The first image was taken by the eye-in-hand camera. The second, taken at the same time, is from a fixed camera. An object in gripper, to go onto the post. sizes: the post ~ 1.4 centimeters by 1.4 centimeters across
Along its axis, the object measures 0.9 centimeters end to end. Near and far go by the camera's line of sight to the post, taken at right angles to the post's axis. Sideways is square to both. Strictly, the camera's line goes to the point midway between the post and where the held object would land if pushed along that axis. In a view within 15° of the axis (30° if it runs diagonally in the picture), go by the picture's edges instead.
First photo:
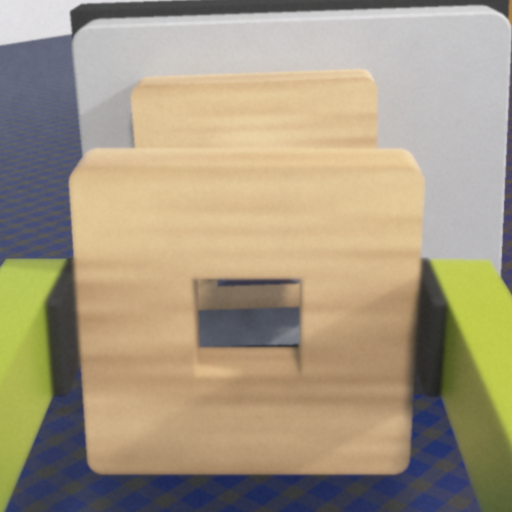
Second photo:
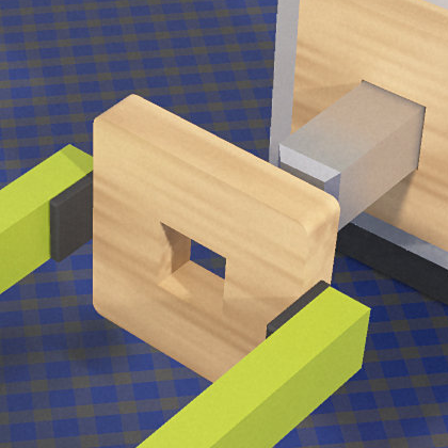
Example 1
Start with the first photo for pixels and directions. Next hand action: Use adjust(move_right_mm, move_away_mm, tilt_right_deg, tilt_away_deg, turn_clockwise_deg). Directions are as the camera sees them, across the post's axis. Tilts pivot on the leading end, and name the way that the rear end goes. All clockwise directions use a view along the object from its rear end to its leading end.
adjust(1.0, 0.1, 0, 0, -2)
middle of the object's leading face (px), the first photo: (248, 301)
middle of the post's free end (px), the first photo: (257, 250)
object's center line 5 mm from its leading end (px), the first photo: (248, 315)
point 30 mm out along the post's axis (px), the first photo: (255, 327)
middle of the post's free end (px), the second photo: (300, 193)
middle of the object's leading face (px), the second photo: (223, 246)
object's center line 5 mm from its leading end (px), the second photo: (206, 260)
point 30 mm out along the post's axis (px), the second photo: (198, 272)
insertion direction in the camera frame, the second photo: [0.67, -0.52, 0.53]
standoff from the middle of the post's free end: 21.6 mm
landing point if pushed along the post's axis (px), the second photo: (296, 190)
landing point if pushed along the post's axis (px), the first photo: (250, 249)
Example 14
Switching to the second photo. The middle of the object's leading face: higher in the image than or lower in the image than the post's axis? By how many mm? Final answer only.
0.9 mm higher
